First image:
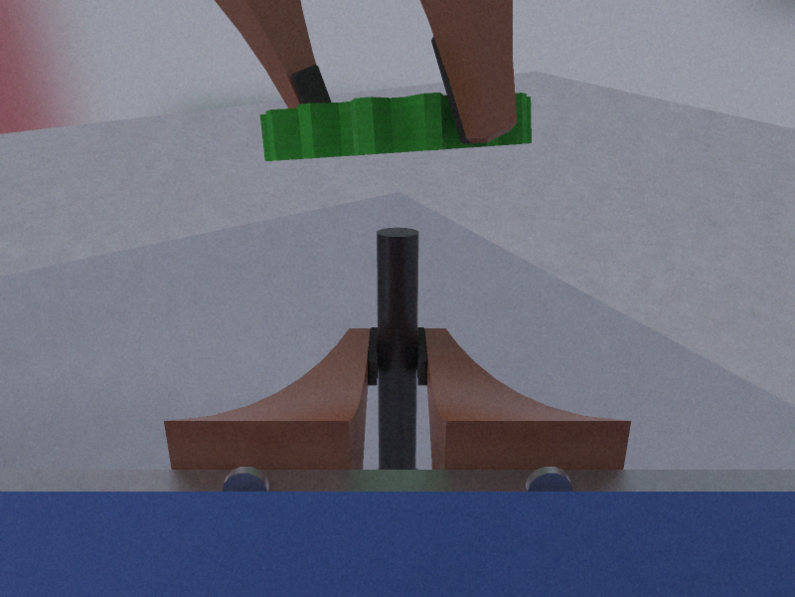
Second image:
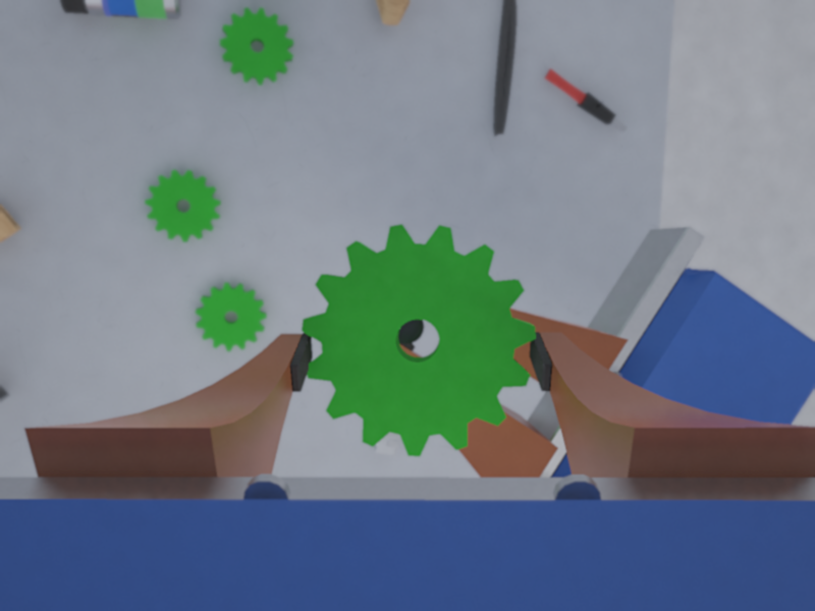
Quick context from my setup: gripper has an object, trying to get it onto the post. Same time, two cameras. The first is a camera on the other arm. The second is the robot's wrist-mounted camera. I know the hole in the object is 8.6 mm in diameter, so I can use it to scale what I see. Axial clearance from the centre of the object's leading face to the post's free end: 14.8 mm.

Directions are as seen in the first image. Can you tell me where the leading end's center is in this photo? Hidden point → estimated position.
[398, 152]
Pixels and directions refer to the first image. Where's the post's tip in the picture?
[397, 232]
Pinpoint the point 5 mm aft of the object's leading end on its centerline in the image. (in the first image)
[396, 123]
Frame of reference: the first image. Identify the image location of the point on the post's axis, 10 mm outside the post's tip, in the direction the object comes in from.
[397, 178]
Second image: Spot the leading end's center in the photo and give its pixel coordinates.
[418, 336]
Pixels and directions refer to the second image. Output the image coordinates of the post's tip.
[407, 326]
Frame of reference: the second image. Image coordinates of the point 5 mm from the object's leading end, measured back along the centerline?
[417, 339]
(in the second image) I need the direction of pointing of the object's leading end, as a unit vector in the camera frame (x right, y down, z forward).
[0.05, -0.05, 1.00]
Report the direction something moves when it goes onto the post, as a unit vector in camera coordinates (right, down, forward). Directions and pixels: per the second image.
[-0.07, -0.05, 1.00]
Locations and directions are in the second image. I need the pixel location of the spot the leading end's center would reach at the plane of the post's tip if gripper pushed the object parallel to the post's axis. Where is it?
[413, 330]
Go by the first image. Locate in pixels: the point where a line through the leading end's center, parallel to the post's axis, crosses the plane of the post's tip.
[397, 234]
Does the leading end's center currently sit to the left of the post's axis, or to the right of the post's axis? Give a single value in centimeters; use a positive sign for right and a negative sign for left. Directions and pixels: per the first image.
0.00
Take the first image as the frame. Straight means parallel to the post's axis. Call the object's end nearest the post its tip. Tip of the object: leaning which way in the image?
Right
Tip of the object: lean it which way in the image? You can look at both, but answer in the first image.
Left
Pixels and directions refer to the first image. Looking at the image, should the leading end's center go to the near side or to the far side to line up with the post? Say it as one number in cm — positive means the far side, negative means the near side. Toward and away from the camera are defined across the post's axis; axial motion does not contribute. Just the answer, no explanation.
0.16
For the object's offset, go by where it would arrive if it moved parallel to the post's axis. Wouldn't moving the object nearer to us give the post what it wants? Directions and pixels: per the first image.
No
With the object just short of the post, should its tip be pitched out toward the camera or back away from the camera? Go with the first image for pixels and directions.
Back away from the camera
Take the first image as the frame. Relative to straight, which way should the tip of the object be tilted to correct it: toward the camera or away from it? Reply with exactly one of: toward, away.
away
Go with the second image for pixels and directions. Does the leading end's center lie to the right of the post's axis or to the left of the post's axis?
right
